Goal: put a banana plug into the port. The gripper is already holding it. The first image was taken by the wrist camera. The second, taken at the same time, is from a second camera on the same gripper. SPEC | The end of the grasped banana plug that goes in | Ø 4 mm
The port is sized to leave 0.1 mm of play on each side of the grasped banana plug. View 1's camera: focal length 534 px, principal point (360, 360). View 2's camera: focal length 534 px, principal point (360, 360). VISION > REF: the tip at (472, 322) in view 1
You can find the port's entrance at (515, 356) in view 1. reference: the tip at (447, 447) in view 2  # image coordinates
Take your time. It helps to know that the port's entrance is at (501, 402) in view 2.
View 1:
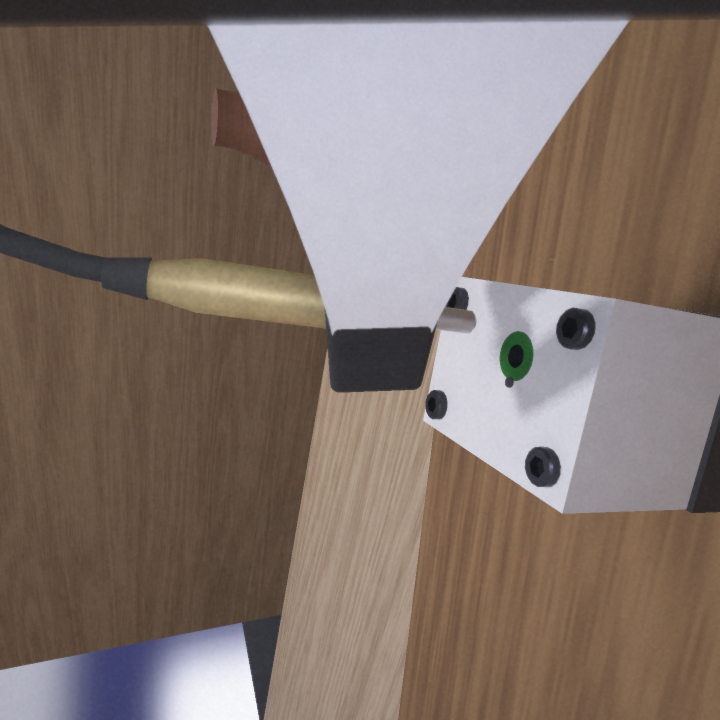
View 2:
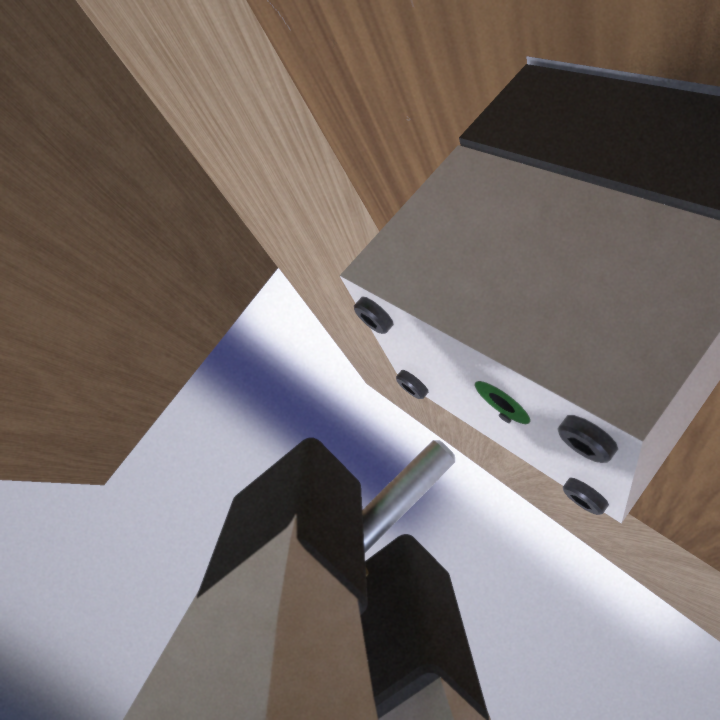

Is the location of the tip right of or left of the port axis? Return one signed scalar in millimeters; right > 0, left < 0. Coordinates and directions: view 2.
-2
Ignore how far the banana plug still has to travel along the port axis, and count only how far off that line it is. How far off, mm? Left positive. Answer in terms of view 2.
2 mm
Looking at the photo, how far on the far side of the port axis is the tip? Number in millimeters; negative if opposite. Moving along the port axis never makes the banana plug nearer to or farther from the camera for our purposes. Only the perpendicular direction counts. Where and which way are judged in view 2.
-5
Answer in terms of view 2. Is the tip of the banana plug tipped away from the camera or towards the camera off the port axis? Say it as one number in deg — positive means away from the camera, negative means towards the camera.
-3.4
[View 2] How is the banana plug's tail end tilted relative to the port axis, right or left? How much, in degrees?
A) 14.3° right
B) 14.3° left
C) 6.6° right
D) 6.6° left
D
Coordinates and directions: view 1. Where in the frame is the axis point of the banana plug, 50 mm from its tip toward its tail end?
(167, 281)
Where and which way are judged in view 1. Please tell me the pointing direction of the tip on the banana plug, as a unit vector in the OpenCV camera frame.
[0.96, 0.10, 0.28]
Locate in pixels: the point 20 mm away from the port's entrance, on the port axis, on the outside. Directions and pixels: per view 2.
(412, 517)
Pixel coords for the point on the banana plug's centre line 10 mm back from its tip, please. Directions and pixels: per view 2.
(391, 503)
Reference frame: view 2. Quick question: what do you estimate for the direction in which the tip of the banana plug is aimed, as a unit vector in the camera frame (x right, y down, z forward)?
[0.72, -0.69, 0.10]
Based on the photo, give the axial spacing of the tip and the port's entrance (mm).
11 mm
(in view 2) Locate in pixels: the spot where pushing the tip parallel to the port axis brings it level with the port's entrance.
(496, 386)
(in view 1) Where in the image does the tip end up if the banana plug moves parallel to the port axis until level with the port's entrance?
(521, 329)
